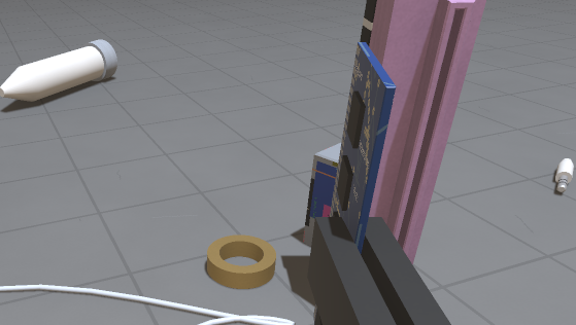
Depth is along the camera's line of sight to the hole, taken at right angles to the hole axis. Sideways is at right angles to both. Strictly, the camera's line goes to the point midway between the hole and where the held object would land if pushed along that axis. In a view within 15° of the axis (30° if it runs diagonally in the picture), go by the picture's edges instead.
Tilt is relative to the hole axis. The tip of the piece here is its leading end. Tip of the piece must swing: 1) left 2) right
1
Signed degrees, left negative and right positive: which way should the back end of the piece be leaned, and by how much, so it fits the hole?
+5.2°
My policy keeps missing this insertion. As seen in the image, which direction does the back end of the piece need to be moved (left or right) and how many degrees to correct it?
Right, 5.2 degrees
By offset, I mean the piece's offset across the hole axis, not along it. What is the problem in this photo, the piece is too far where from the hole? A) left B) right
A
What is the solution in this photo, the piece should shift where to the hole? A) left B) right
B
